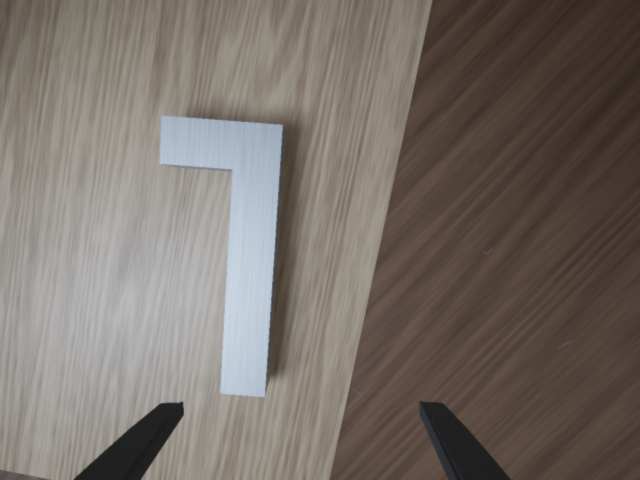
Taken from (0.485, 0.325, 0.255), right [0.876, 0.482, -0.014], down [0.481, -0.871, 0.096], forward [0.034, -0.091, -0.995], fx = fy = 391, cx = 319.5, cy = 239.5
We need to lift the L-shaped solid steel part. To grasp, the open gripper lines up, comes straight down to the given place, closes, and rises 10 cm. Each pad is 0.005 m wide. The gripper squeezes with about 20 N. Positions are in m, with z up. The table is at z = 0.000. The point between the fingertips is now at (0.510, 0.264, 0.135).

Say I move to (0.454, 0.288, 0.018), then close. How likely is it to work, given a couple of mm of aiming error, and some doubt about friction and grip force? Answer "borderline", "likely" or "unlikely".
likely
